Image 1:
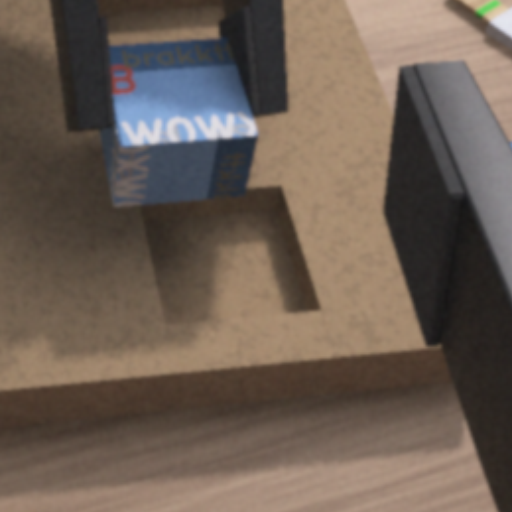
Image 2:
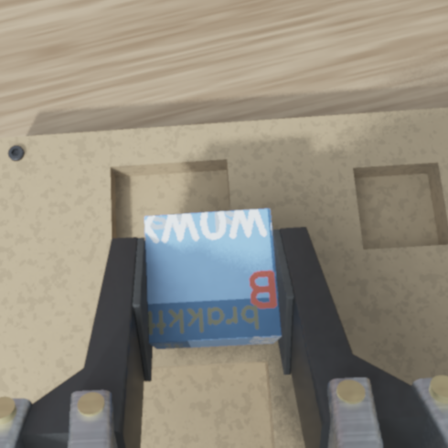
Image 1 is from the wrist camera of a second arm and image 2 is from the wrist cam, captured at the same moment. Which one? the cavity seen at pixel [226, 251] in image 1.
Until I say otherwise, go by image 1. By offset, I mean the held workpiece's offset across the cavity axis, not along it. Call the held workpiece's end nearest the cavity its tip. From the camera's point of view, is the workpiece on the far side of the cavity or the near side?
The far side

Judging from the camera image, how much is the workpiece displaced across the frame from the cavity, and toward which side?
16.9 mm toward the left
